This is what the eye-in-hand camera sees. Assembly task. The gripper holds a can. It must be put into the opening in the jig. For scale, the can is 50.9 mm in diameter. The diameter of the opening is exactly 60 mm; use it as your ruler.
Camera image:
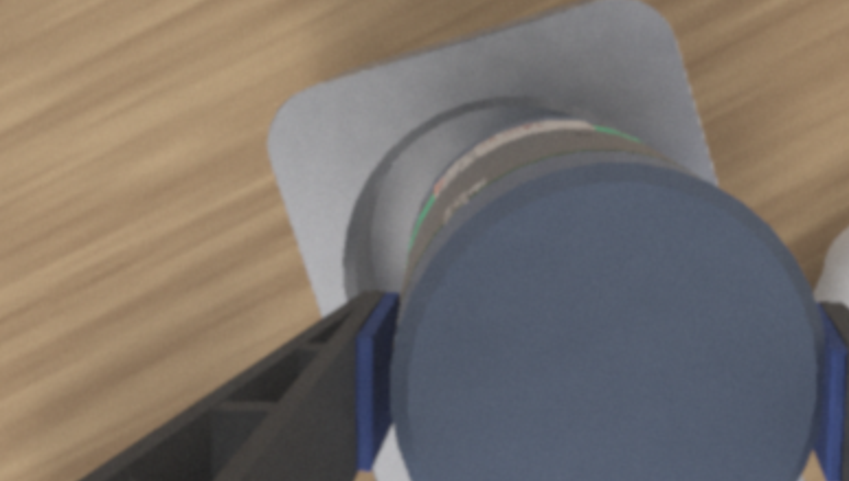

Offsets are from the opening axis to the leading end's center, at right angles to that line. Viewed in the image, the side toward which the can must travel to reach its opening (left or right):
Left
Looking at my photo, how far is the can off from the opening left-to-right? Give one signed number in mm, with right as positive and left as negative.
+7 mm
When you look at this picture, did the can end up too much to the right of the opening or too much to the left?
right
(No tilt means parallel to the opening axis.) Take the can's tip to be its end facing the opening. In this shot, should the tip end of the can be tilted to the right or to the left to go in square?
It should be tilted to the right.
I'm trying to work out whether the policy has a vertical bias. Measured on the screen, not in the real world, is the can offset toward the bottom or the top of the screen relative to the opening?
Top
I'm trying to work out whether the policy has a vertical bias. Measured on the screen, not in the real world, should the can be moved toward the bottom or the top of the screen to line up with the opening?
Bottom
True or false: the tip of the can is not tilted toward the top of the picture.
True
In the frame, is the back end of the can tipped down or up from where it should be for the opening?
up
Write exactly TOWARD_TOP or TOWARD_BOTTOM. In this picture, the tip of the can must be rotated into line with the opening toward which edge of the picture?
TOWARD_TOP
